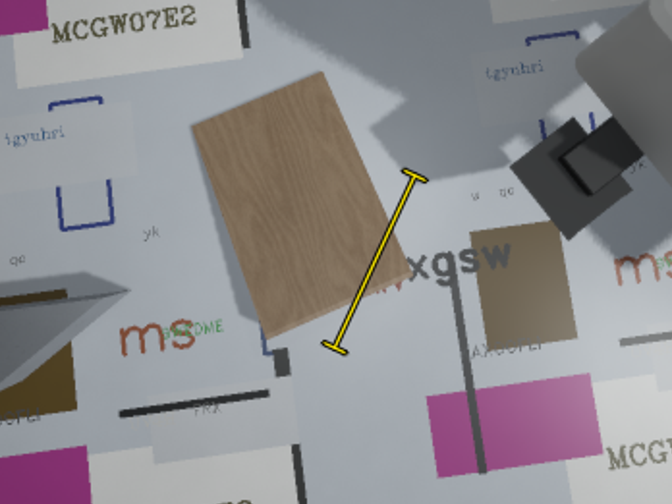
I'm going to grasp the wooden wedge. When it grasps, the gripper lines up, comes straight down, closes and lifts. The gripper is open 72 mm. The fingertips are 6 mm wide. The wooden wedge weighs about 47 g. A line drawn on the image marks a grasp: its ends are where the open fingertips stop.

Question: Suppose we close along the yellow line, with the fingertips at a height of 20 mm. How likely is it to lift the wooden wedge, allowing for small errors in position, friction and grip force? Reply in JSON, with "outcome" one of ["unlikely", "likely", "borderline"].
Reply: {"outcome": "unlikely"}
